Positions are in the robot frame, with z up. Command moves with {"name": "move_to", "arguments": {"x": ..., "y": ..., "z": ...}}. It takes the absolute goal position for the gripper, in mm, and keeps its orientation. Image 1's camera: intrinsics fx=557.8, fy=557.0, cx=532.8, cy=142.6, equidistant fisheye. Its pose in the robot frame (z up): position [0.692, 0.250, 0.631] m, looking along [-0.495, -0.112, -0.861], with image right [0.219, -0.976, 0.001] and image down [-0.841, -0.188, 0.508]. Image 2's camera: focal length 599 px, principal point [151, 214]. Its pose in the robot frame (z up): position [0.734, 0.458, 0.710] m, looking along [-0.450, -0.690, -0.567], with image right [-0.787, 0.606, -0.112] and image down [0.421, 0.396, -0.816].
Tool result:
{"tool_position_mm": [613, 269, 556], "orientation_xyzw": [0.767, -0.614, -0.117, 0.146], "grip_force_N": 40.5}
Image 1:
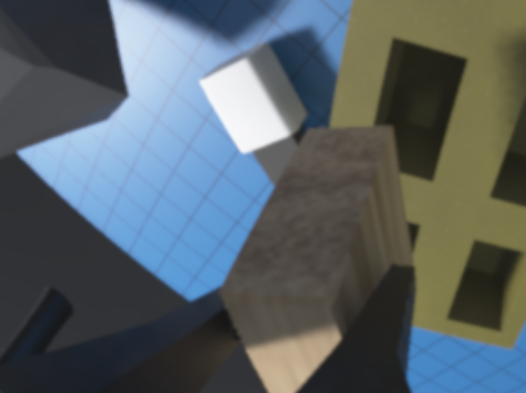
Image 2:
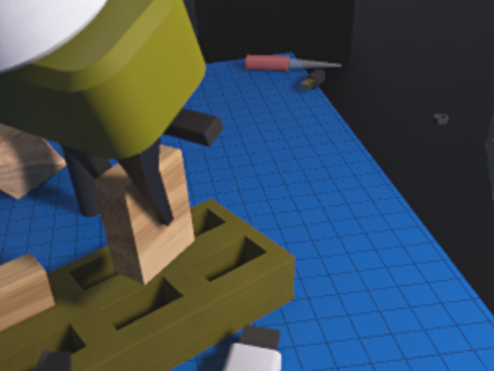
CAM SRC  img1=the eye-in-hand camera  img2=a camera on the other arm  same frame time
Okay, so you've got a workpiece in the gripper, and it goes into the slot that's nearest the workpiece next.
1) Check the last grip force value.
40.5 N

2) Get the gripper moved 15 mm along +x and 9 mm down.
{"name": "move_to", "arguments": {"x": 628, "y": 269, "z": 547}}
